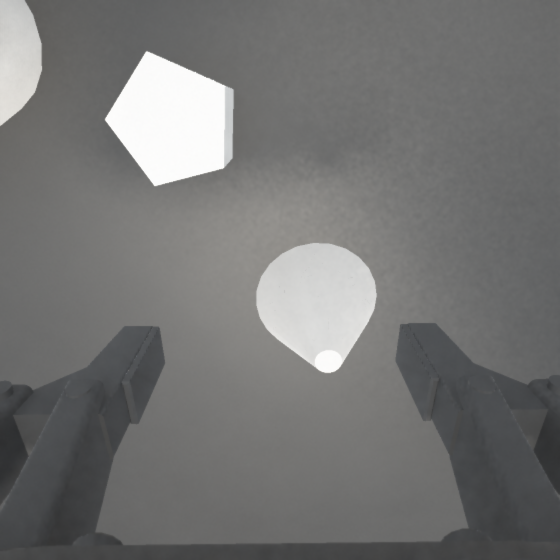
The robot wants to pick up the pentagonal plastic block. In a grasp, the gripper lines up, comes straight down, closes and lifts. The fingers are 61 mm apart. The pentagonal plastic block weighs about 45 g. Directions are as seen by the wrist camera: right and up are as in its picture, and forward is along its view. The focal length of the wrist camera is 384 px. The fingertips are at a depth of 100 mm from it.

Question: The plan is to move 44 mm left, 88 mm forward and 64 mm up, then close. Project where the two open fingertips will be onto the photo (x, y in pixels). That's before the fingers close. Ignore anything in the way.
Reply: [128, 183] and [253, 182]

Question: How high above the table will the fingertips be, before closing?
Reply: 4 mm

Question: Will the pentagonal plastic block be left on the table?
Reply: Yes.

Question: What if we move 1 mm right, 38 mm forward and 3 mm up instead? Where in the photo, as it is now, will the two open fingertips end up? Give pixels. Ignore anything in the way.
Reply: [199, 317] and [369, 316]

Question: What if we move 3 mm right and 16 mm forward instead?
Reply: [189, 335] and [391, 333]

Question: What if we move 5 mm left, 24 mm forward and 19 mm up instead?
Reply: [171, 274] and [360, 272]
